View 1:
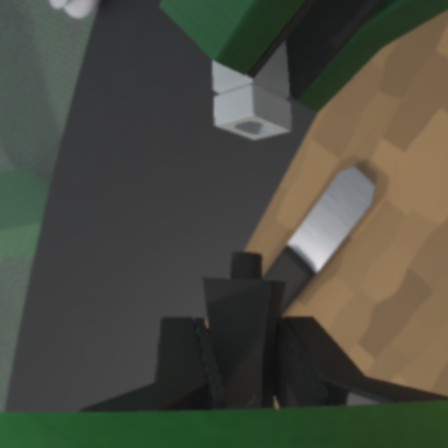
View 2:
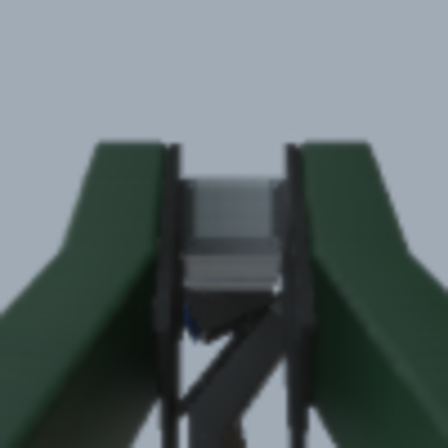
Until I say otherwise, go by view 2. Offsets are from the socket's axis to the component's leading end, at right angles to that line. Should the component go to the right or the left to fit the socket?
It should go to the right.

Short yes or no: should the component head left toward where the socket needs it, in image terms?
No

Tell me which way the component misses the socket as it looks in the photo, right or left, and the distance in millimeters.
Left, 1 millimeter

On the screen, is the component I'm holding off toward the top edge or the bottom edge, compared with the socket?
top

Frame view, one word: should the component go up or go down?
down

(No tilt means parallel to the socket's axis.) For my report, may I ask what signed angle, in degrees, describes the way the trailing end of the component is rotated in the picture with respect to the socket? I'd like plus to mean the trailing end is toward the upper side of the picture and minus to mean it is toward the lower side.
+3°
